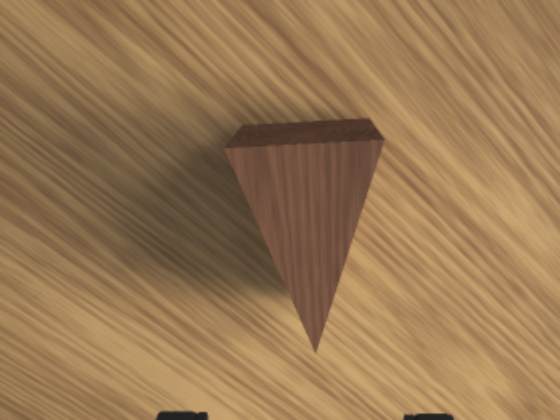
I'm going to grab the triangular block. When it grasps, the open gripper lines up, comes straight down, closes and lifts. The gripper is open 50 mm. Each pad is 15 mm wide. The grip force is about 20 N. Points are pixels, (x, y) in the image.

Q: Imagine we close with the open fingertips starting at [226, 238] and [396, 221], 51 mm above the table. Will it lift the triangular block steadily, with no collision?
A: No
